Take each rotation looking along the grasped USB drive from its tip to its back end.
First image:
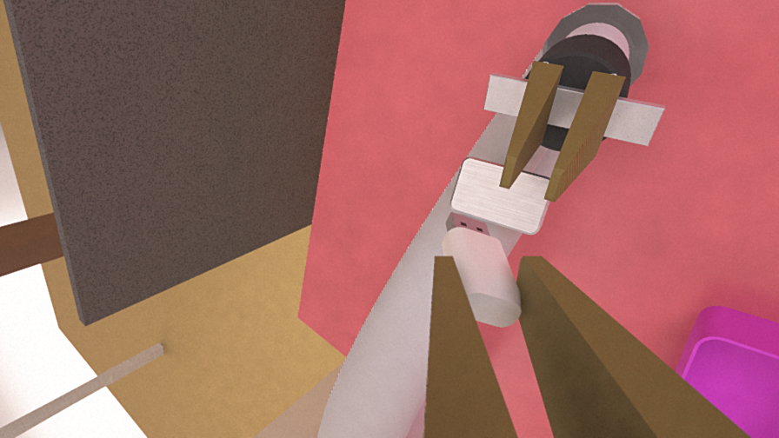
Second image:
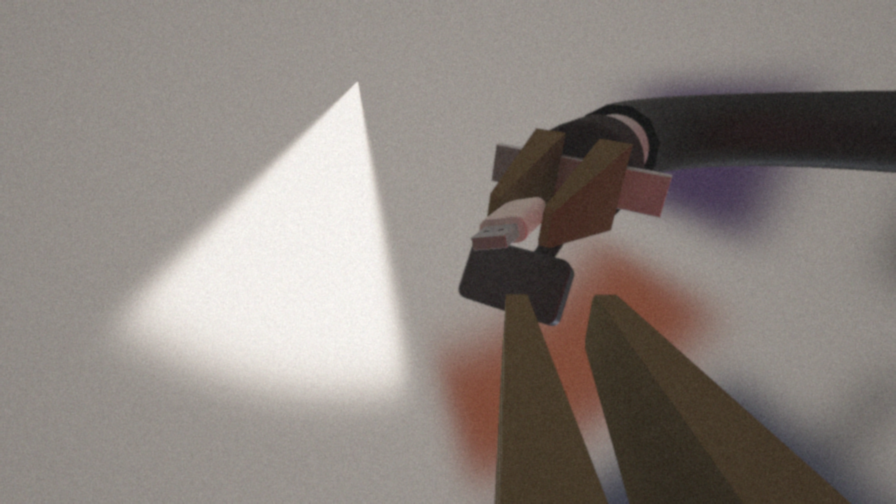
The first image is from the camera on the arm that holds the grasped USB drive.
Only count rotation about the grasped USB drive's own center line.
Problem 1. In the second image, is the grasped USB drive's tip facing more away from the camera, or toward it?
Toward

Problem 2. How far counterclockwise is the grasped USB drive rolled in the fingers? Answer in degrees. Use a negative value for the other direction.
20

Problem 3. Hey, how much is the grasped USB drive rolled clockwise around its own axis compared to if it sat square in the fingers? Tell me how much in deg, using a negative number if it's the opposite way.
-20
